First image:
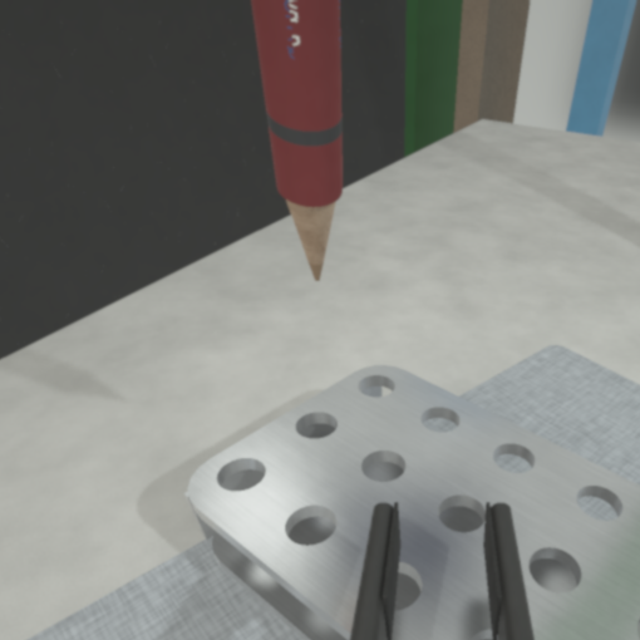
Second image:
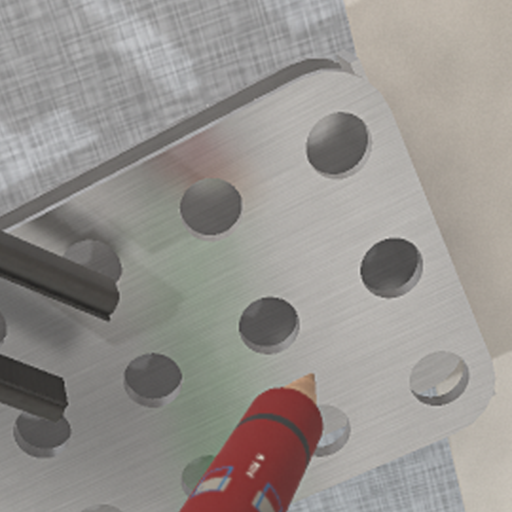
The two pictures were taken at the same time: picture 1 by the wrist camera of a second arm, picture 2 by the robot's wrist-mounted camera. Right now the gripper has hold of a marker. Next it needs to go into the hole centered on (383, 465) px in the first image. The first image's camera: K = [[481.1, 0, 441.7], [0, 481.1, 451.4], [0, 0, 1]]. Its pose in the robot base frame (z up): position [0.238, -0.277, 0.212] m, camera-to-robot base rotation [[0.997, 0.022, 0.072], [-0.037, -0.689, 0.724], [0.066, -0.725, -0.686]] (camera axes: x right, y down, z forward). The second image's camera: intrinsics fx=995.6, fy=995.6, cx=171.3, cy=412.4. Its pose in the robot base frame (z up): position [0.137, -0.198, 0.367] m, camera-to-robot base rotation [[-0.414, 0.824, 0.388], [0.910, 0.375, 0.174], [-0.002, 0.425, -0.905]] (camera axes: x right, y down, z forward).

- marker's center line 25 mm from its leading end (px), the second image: (289, 414)
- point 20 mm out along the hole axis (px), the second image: (274, 348)
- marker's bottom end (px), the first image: (317, 279)
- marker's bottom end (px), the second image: (311, 376)
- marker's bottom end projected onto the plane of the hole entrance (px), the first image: (339, 475)
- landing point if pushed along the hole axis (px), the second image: (276, 267)
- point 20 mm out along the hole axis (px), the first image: (382, 432)

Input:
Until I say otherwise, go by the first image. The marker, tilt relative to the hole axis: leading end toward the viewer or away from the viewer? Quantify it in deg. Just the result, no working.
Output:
18° away

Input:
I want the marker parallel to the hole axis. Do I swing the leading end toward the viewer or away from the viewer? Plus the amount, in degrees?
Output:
18° toward
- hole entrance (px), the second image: (269, 326)

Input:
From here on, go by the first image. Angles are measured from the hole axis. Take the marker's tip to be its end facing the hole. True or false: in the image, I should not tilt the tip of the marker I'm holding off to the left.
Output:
True

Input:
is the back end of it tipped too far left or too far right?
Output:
right
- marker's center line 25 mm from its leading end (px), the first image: (311, 206)
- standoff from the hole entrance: 89.3 mm

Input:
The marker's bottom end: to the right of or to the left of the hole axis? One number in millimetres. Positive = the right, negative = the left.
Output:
-19.6

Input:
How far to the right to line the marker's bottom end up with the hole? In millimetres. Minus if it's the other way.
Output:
19.6

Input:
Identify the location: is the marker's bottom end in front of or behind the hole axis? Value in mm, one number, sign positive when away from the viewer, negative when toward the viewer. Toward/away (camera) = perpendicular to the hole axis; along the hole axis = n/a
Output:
-4.2

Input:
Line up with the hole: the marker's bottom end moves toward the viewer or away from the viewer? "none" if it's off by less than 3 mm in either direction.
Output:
away

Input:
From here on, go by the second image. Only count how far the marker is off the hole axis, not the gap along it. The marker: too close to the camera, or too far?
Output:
Too close
